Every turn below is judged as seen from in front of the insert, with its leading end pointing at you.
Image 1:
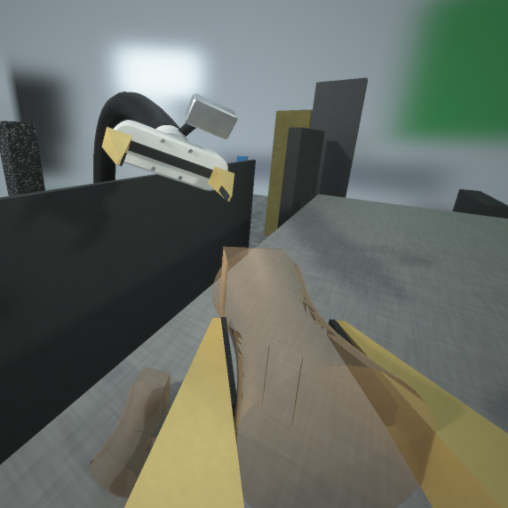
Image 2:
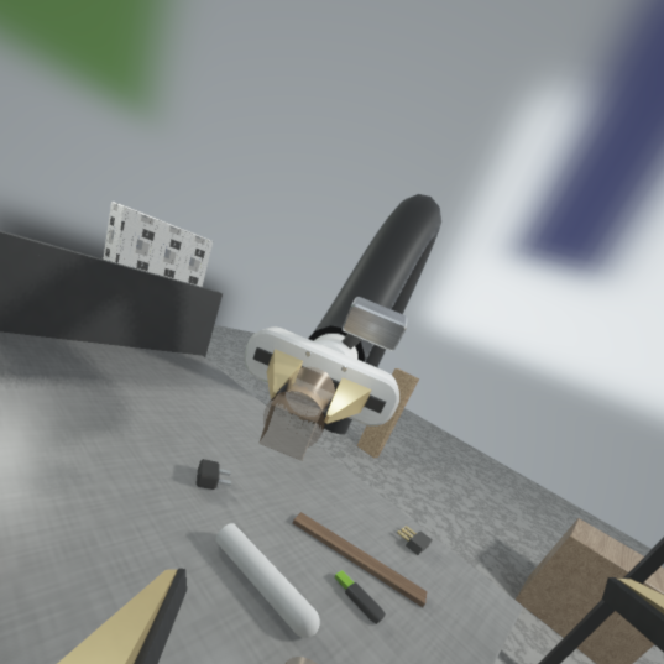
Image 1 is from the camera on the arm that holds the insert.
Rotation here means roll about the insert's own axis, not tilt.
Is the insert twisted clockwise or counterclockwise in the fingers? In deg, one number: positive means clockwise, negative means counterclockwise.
-2
